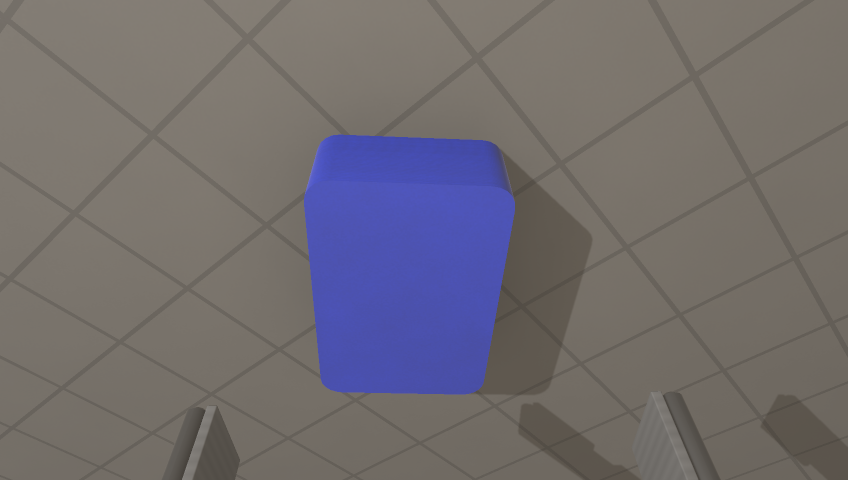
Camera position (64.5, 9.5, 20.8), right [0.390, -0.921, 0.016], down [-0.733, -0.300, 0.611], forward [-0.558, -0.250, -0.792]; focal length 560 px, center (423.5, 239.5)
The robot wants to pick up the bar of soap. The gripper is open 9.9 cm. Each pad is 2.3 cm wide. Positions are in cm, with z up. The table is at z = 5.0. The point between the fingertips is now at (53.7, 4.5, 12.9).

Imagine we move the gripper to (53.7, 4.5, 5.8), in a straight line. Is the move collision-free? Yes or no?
Yes
